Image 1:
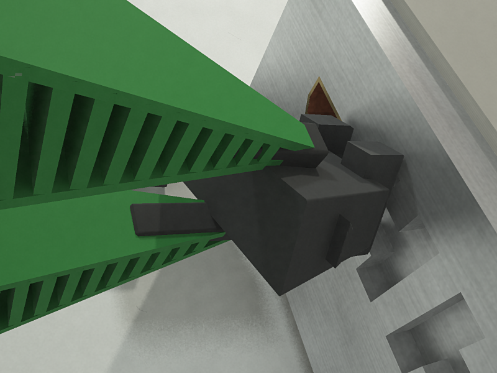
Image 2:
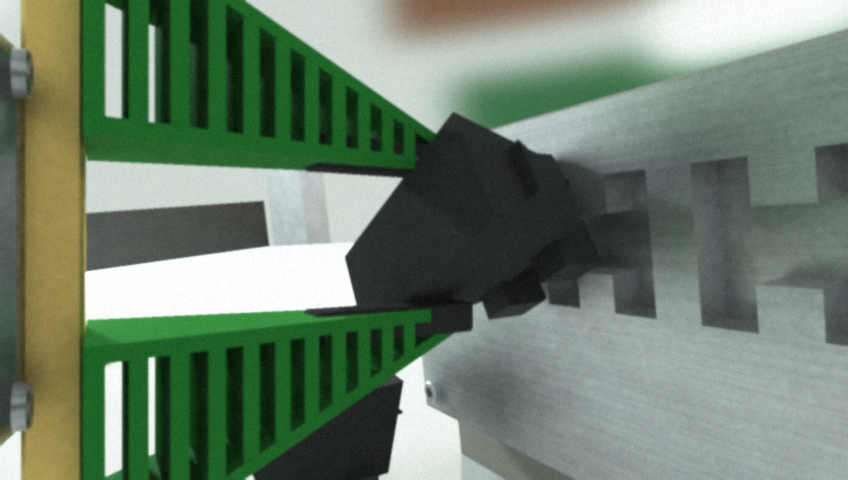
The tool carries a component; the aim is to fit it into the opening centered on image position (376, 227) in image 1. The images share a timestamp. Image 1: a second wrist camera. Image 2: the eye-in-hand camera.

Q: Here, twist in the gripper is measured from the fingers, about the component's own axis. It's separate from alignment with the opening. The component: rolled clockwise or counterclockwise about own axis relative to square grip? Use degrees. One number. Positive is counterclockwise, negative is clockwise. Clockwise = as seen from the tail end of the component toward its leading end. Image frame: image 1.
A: 29
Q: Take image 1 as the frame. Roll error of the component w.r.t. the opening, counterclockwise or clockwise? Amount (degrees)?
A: Counterclockwise, 29°
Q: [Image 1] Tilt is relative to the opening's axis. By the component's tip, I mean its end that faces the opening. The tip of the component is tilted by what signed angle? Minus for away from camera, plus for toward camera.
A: -6°
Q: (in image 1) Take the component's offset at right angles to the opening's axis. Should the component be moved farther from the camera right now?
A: No
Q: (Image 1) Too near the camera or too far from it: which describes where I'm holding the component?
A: Too far from it.
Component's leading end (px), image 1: [352, 181]
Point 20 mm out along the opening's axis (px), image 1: [296, 238]
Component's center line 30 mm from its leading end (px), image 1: [234, 186]
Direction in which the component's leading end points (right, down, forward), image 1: [0.86, -0.04, 0.51]
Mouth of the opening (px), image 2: [591, 244]
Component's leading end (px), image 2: [540, 237]
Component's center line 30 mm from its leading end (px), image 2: [408, 241]
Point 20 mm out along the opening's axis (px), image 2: [505, 259]
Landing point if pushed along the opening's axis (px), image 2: [546, 236]
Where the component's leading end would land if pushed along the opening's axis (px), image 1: [358, 181]
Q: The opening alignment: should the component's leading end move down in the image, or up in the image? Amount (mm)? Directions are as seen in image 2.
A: Down, 2.8 mm
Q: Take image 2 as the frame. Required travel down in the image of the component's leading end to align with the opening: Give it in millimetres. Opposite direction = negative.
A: 2.8
